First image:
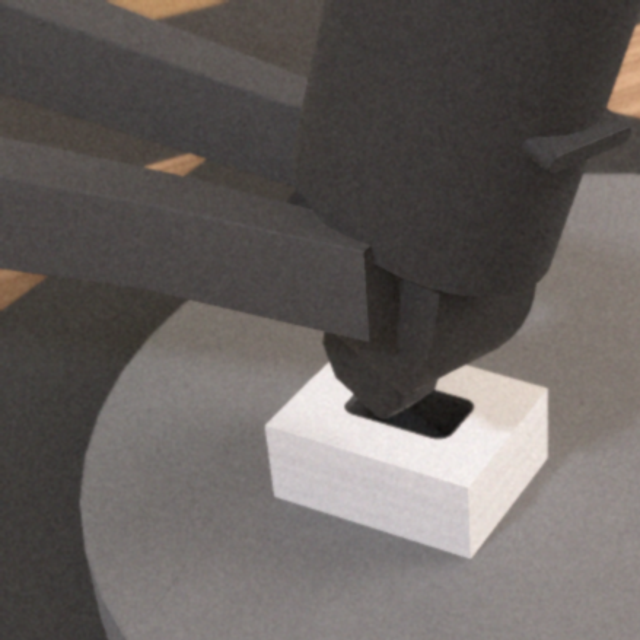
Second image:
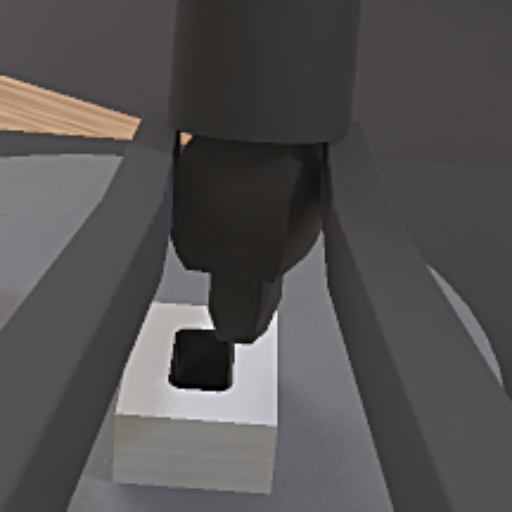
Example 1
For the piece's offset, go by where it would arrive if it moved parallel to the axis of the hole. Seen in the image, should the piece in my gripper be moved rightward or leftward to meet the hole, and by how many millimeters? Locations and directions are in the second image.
Leftward, 5.6 mm
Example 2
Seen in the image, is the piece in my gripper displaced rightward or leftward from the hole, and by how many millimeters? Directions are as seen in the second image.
Rightward, 5.6 mm
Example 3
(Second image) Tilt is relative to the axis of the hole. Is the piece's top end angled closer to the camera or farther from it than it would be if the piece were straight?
It's angled farther from the camera.
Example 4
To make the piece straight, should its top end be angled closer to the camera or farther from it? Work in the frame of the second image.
It should be angled closer to the camera.
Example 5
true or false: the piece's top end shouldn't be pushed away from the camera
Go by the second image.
true
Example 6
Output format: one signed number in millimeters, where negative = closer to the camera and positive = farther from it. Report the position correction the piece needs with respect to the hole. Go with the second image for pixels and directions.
1.7
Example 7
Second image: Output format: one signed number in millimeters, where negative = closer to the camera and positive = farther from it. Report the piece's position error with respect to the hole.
-1.7
